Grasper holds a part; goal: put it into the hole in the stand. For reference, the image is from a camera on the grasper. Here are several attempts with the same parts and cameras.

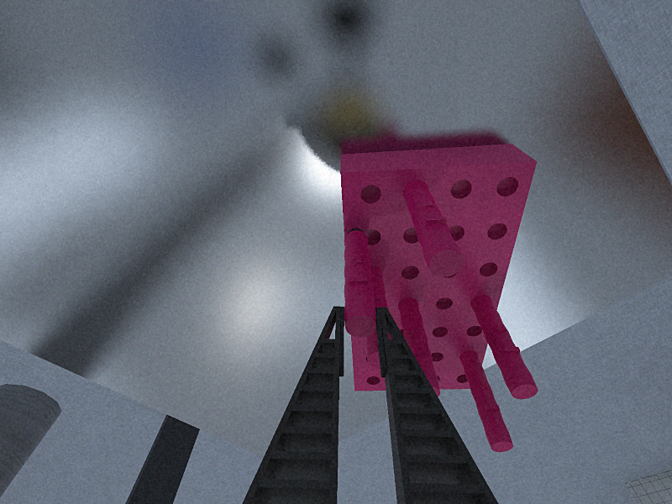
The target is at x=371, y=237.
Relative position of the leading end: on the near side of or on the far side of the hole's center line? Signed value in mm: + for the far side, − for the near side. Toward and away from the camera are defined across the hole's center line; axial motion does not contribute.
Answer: -3.5

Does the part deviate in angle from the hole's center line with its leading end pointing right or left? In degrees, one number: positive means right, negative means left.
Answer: 0

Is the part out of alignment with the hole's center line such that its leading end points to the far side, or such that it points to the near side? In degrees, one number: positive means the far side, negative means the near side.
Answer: 0

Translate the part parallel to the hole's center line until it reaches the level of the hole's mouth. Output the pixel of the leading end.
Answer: x=355, y=234

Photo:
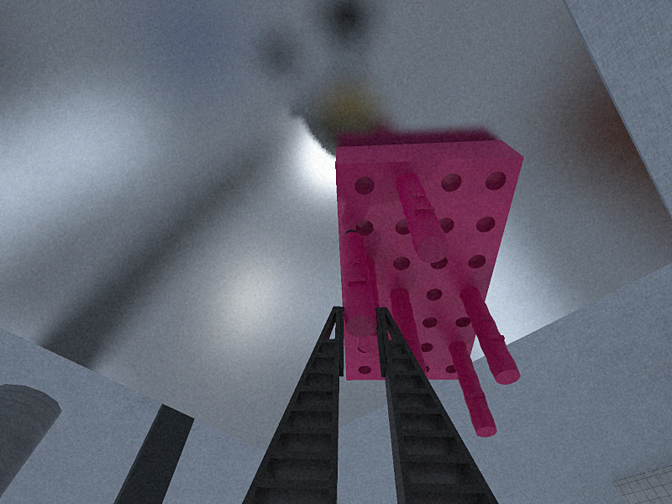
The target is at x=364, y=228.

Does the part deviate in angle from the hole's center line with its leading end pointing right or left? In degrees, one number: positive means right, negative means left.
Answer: -3

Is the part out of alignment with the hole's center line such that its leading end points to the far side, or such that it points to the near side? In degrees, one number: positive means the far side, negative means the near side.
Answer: 1

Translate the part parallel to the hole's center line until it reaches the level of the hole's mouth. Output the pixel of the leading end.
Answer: x=351, y=228

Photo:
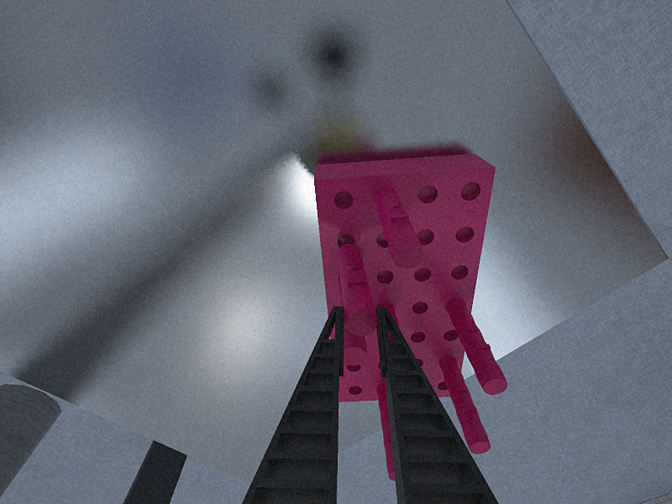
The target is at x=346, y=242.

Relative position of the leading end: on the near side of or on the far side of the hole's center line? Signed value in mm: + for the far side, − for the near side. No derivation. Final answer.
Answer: 1.3

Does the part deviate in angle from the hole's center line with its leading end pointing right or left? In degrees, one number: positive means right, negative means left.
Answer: -2

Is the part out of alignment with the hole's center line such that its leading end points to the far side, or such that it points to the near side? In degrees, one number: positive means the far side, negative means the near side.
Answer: 5

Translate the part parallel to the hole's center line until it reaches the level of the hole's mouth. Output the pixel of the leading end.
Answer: x=347, y=244

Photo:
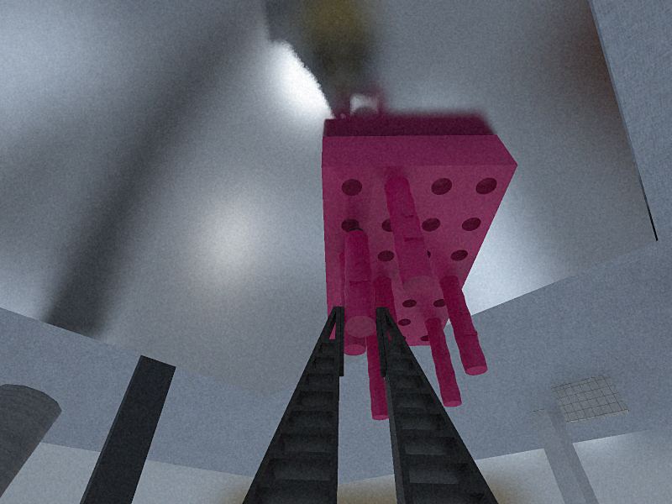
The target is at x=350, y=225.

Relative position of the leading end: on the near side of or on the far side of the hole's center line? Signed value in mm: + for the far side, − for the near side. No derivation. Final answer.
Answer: 0.7

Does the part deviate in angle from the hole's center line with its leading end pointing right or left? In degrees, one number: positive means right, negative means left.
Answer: 1

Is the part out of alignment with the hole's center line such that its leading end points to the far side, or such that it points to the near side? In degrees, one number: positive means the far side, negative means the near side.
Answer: 13

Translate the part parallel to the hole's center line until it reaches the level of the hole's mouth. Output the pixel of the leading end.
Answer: x=355, y=226

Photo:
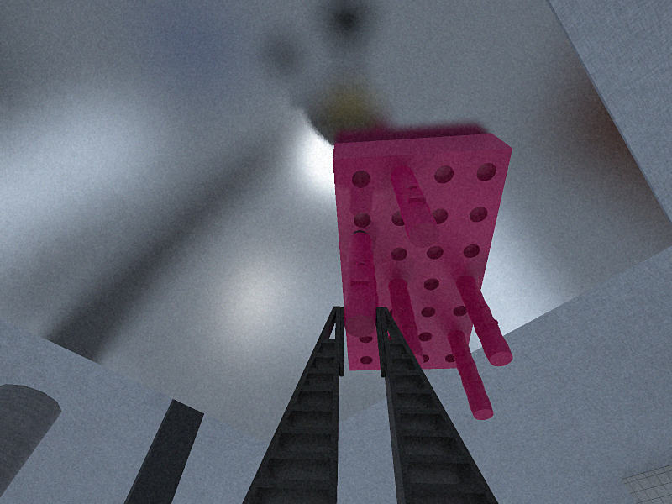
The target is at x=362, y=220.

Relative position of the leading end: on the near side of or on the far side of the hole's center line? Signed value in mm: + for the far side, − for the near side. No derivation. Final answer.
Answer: -0.3

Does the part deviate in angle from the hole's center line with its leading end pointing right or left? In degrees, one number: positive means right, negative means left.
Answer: 2

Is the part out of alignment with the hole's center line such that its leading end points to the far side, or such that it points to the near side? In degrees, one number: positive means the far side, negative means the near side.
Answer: 2

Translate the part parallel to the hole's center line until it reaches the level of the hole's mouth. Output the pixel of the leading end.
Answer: x=358, y=220

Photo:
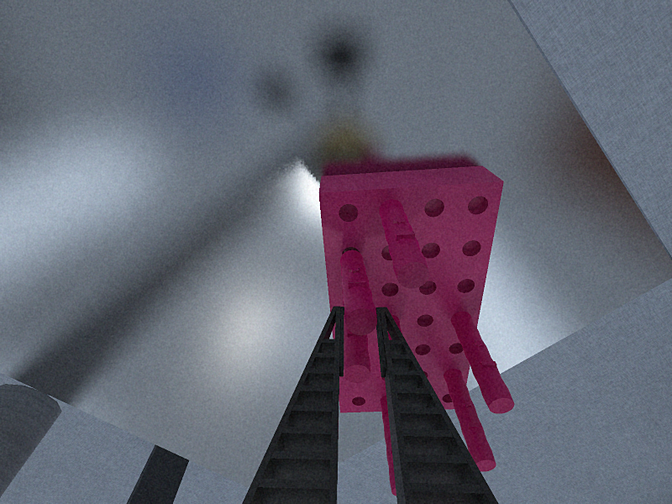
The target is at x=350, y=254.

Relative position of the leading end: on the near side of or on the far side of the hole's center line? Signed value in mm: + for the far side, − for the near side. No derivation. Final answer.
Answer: 0.4

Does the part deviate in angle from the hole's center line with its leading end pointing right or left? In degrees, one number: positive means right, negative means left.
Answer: -2

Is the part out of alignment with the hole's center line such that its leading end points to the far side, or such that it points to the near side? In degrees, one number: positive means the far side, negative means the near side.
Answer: 9

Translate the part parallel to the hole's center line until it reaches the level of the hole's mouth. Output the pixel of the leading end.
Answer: x=351, y=255
